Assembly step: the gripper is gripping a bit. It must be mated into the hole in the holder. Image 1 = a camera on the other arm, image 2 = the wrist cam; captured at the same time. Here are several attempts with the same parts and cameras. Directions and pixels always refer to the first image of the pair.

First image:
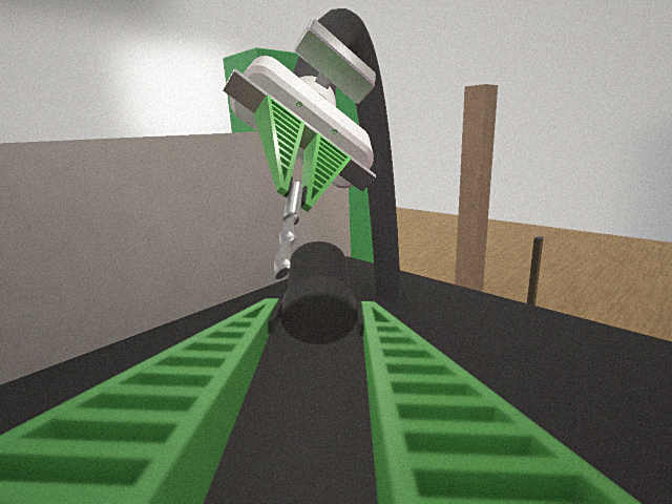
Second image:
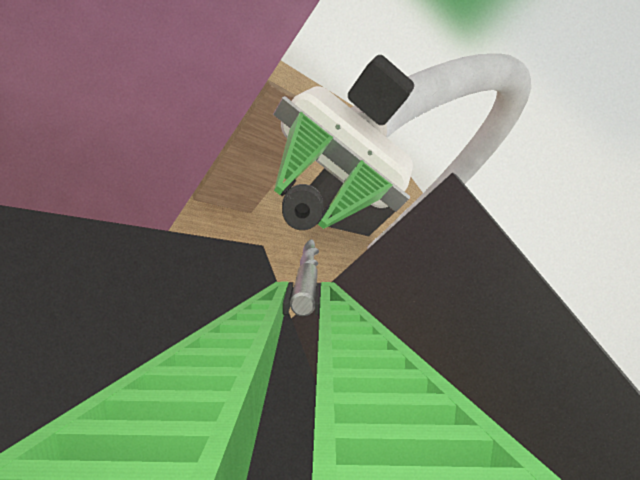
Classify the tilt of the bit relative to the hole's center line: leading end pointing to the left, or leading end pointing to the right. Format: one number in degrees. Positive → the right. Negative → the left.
-2
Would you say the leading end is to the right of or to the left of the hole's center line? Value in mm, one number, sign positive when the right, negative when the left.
-14.6
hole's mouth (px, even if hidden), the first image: (318, 263)
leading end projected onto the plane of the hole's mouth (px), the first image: (281, 285)

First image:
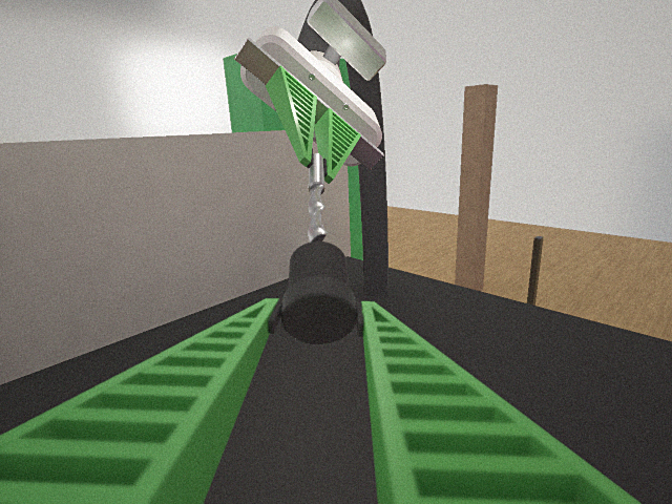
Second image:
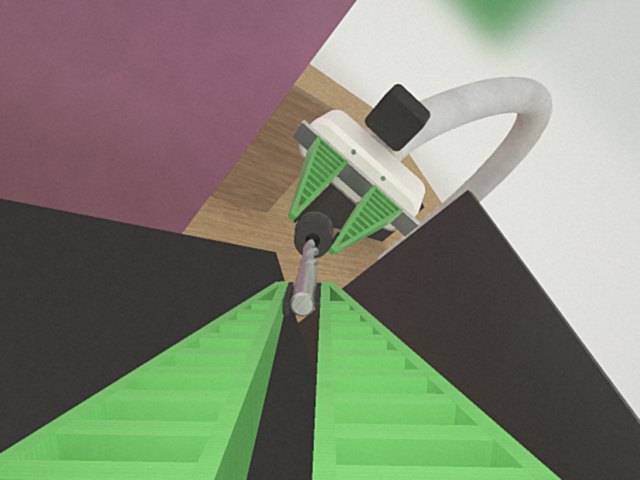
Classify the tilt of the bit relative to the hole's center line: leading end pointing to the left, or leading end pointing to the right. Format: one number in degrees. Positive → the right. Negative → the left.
0
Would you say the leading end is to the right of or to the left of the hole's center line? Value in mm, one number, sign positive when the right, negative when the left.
0.0
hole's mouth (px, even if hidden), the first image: (318, 263)
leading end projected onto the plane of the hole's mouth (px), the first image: (318, 263)

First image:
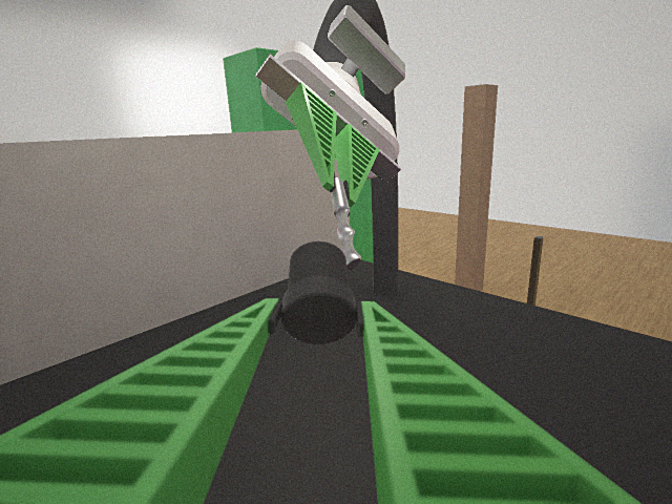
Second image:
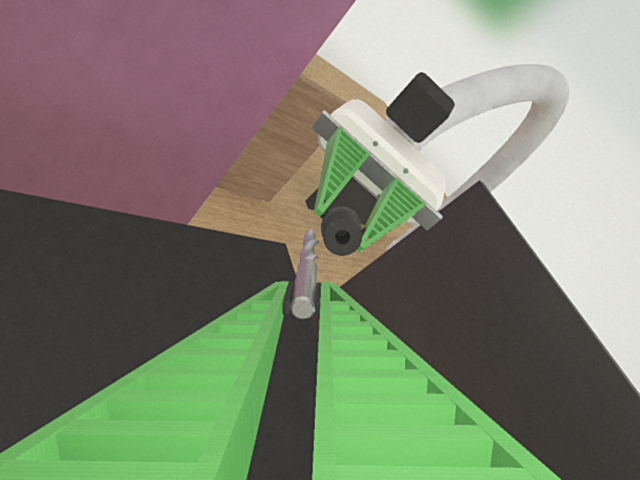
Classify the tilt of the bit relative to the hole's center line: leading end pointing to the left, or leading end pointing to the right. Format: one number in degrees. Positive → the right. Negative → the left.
2
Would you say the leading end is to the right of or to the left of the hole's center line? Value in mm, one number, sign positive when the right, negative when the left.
14.3
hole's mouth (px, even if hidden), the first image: (318, 263)
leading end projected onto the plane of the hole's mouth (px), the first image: (354, 279)

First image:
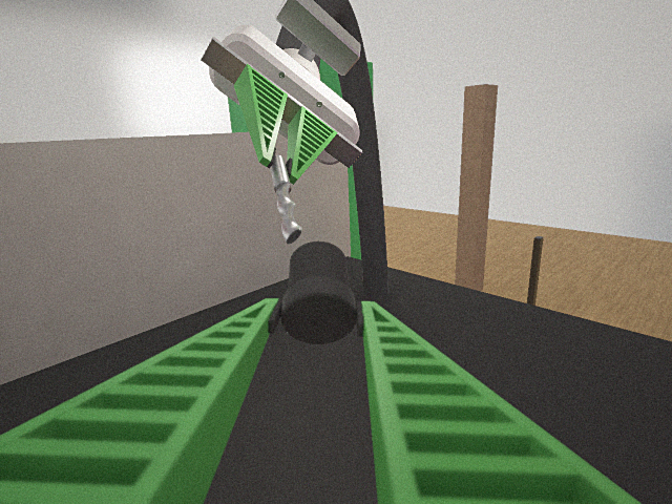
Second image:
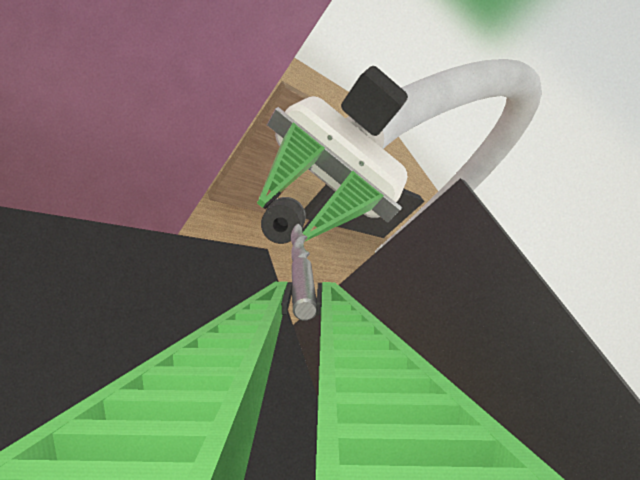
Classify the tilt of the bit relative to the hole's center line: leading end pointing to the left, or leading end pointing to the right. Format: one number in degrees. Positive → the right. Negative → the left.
9
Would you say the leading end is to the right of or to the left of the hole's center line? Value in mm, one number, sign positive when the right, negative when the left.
-10.0
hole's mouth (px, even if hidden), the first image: (318, 263)
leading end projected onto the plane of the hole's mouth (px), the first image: (292, 252)

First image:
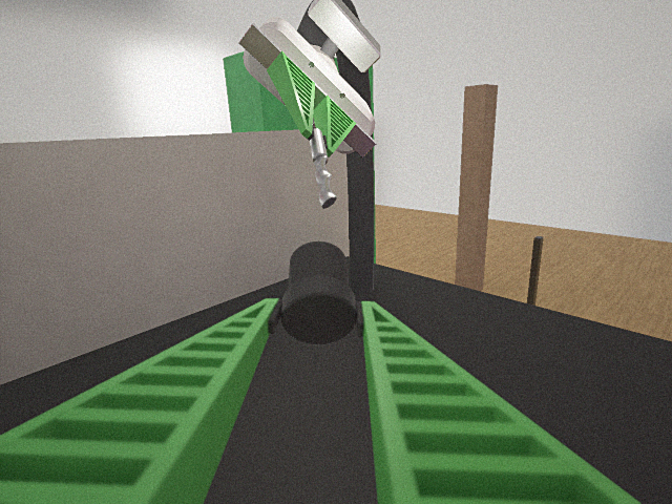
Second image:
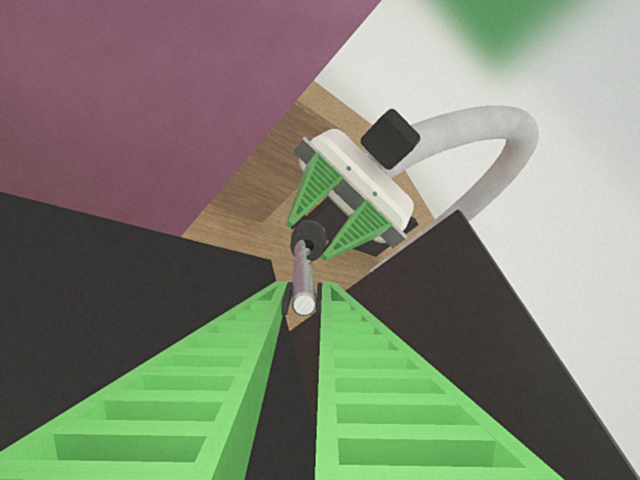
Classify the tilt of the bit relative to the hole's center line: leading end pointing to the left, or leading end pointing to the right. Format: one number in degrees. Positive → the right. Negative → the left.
4
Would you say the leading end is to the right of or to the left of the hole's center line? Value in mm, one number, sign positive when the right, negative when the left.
5.9
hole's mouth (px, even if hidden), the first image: (318, 263)
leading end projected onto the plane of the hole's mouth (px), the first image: (332, 253)
